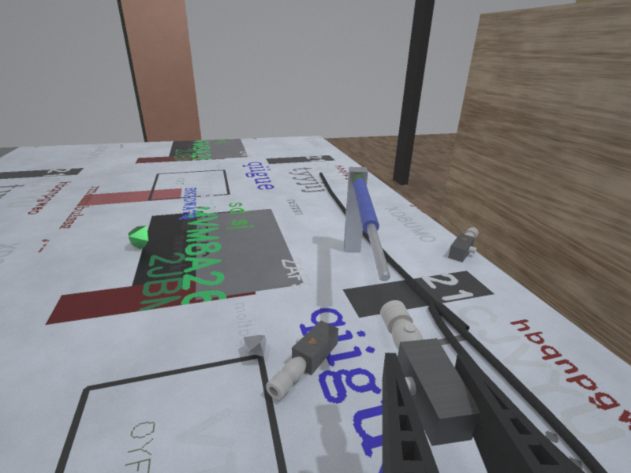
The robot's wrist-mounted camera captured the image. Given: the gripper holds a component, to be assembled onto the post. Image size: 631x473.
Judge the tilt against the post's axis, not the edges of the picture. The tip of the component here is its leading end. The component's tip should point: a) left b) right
b
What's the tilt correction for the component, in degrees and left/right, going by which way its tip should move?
9° right
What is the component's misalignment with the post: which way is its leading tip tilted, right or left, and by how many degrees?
Left, 9 degrees
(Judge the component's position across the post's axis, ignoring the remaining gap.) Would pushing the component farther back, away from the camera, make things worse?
Yes
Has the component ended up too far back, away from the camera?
Yes
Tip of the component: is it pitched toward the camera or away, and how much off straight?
Toward, 4°
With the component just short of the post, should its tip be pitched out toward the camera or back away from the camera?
Back away from the camera
